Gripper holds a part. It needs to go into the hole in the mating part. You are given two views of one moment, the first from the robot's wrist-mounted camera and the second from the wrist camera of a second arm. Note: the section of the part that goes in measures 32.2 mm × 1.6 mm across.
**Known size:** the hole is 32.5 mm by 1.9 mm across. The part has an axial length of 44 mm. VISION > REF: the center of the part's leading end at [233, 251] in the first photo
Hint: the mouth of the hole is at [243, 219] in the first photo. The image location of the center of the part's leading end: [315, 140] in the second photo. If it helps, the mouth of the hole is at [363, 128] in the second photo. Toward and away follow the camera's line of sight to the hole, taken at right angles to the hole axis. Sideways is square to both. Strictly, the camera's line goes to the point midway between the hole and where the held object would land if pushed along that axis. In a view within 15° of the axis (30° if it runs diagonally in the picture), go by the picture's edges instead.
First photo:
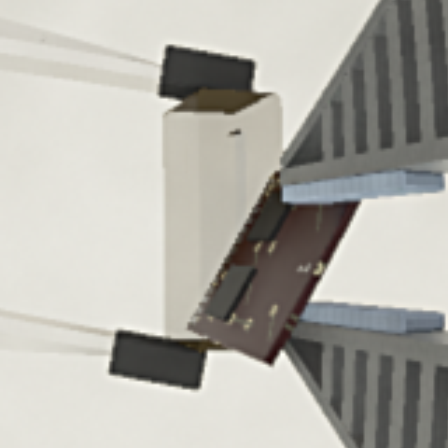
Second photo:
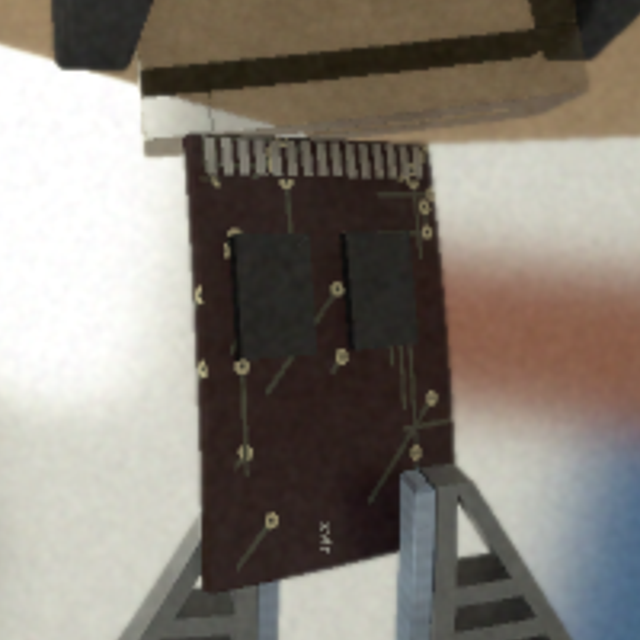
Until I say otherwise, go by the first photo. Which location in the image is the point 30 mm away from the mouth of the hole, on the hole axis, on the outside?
[317, 209]

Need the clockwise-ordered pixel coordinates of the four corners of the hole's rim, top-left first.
[236, 130], [246, 130], [248, 310], [238, 310]

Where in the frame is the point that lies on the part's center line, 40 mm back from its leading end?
[318, 253]

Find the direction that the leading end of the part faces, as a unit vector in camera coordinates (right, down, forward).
[-0.03, -0.01, 1.00]

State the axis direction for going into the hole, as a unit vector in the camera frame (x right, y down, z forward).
[-0.11, 0.01, 0.99]

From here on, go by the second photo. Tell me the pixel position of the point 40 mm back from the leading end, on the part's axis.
[340, 529]

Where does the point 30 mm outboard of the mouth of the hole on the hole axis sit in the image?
[386, 410]

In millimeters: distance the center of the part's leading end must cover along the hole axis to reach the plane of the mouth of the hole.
1.0 mm

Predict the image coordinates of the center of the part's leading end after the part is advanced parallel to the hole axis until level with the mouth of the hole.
[314, 130]

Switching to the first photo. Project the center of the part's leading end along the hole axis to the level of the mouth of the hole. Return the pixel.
[231, 251]

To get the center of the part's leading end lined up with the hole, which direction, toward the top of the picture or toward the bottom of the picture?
up

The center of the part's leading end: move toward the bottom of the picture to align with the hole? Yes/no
no

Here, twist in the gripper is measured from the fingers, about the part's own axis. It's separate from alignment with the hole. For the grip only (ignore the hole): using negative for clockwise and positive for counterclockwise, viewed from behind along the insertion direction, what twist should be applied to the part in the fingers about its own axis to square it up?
30.4°

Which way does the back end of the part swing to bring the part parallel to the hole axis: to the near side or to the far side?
far side

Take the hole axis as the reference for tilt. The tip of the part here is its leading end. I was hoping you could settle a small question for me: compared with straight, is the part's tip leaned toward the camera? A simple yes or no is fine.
No

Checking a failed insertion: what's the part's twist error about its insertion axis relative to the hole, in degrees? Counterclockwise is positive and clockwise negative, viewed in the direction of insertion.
-30.4°

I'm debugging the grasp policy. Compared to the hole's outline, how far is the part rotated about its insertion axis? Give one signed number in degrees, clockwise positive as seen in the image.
30.4°

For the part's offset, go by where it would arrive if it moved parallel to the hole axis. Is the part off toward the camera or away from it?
toward

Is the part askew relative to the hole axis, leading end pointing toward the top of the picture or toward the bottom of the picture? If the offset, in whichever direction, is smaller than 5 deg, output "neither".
neither

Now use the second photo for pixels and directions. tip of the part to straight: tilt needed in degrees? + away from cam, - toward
-4.5°

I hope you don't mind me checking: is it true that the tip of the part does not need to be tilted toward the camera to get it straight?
No
